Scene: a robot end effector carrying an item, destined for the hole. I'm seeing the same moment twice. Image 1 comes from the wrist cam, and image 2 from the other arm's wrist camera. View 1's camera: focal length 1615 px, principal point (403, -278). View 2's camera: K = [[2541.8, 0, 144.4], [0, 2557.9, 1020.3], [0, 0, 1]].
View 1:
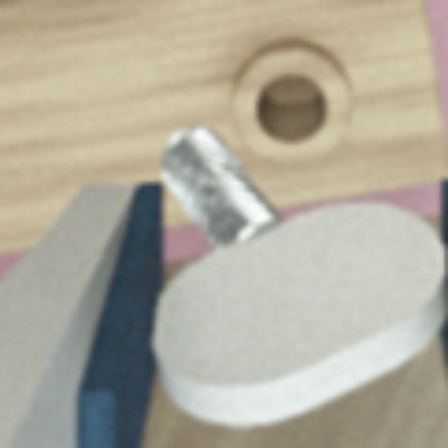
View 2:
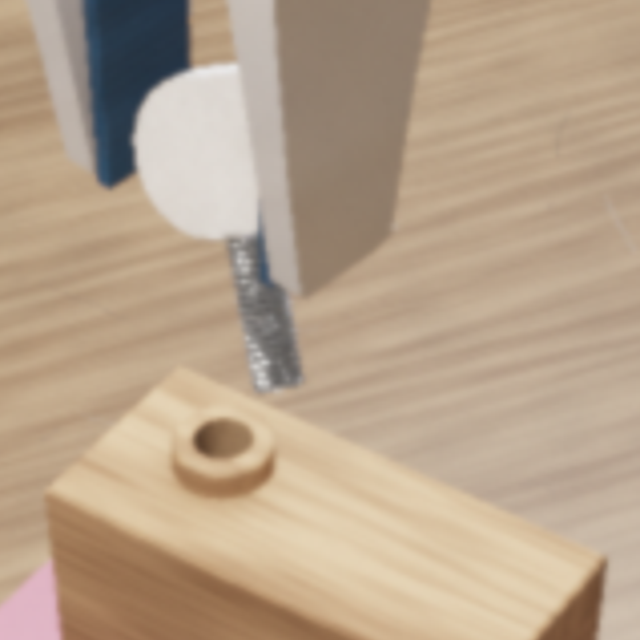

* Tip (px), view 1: (190, 154)
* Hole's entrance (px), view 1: (291, 108)
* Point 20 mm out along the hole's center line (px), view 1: (289, 183)
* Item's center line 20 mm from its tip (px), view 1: (278, 274)
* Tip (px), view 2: (279, 386)
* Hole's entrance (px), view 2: (223, 438)
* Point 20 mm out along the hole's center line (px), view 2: (218, 292)
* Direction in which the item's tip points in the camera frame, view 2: [0.21, 0.86, 0.46]
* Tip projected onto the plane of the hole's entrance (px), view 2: (280, 474)
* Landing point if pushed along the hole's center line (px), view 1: (200, 110)
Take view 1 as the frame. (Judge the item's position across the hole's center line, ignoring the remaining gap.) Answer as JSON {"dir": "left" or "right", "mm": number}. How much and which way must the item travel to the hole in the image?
{"dir": "right", "mm": 9}
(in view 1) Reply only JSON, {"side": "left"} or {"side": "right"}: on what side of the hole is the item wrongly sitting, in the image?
{"side": "left"}
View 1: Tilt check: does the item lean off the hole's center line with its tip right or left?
Left
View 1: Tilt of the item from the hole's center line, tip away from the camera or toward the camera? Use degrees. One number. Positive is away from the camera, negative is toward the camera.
-8
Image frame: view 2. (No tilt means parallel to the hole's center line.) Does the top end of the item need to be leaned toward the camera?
Yes
